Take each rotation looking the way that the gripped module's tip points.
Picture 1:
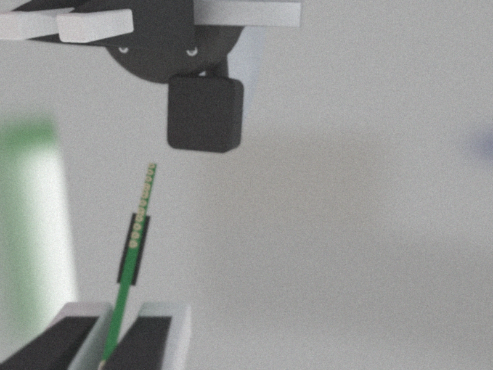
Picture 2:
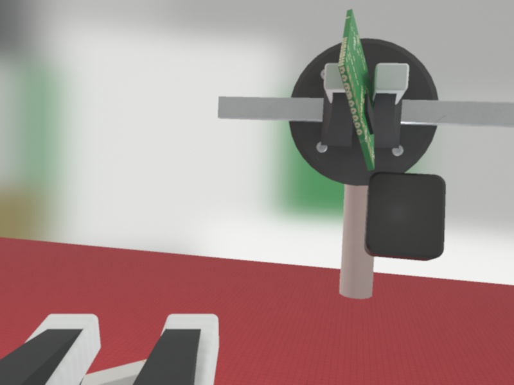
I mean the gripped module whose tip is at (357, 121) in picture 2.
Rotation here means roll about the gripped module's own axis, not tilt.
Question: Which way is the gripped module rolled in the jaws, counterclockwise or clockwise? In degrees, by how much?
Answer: Clockwise, 17 degrees
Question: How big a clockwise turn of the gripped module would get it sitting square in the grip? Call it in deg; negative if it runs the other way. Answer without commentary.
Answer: -17
